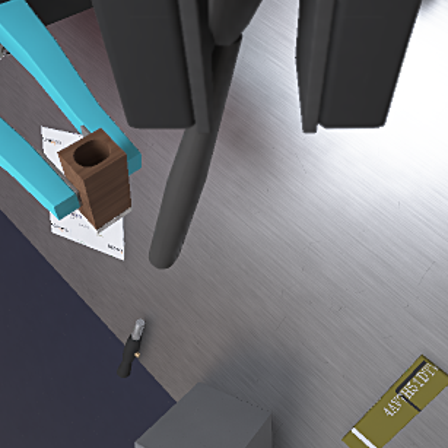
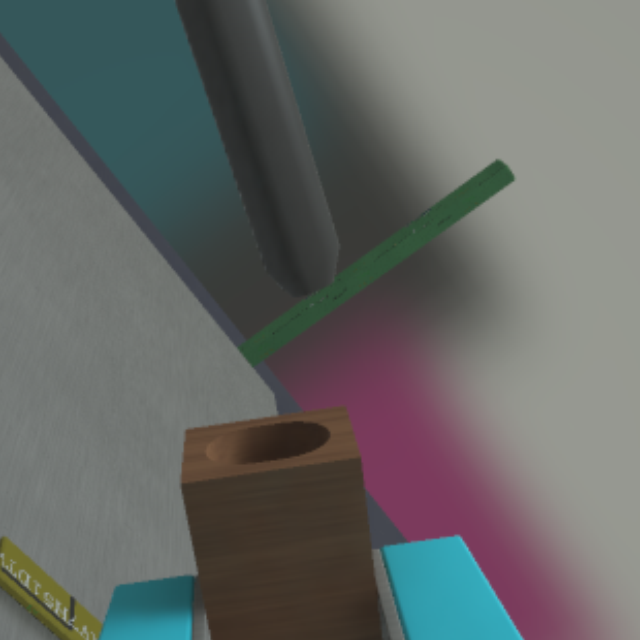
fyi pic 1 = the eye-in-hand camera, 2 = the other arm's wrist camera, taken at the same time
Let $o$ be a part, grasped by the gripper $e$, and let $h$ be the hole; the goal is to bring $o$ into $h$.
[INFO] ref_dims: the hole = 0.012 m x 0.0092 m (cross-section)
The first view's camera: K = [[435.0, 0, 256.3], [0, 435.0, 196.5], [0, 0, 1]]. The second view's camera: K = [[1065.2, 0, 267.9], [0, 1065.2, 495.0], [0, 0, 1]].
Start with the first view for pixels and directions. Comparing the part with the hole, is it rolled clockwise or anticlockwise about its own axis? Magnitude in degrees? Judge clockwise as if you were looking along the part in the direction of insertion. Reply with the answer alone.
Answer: Anticlockwise, 20°

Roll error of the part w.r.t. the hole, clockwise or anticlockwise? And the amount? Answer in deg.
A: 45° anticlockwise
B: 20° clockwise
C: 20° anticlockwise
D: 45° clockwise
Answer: C
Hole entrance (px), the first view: [92, 152]

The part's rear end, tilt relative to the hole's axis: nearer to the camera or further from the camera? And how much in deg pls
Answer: Further, 6°
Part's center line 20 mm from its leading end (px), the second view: [263, 135]

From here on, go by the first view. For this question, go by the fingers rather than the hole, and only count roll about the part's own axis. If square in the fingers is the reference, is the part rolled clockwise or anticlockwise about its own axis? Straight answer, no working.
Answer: Clockwise
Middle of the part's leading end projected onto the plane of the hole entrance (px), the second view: [314, 310]
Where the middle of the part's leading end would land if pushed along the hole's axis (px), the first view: [162, 263]
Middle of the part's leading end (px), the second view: [311, 288]
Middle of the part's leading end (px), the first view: [162, 260]
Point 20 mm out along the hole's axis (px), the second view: [234, 230]
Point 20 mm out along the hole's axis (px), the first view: [83, 111]

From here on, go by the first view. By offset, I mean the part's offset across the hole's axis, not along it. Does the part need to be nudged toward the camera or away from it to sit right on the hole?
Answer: Away from it

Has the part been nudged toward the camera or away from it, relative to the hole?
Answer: Toward it
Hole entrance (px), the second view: [267, 442]
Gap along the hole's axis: 3.0 mm

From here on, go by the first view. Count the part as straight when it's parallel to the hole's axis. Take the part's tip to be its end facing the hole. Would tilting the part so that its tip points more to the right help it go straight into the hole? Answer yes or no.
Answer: yes

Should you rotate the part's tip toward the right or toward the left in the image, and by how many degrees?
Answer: Toward the right, 8°

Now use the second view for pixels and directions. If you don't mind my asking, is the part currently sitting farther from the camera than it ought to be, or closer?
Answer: farther
